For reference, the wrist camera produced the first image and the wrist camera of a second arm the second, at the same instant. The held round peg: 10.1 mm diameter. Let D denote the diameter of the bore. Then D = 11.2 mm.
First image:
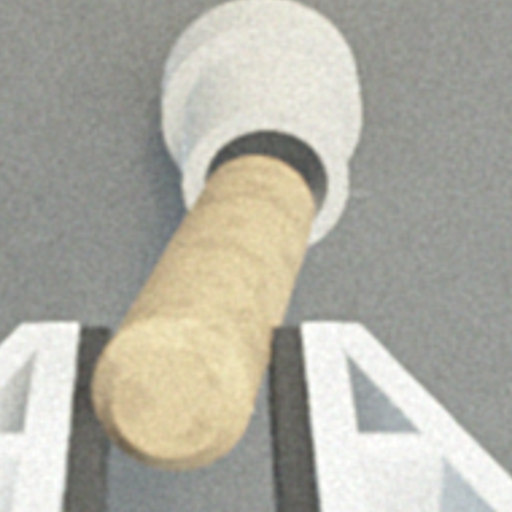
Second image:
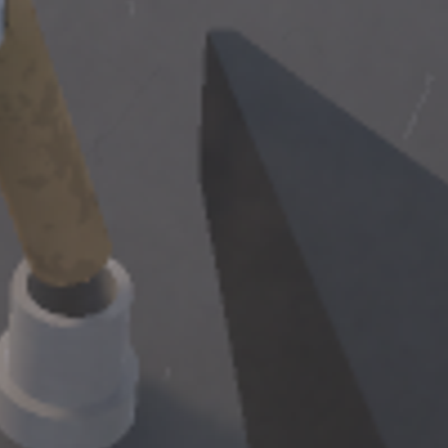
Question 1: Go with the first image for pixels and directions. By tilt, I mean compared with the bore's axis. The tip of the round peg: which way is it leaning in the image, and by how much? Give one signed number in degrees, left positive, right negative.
-6°

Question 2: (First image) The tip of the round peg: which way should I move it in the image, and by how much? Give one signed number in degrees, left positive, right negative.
6°

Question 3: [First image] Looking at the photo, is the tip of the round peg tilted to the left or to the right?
To the right.

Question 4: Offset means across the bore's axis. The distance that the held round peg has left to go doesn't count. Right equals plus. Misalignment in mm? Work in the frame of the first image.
-0.9 mm

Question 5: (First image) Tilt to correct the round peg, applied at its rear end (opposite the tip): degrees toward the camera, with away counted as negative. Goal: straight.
-17°

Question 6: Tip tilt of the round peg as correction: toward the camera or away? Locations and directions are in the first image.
As correction, the tip should be tilted 17° toward the camera.
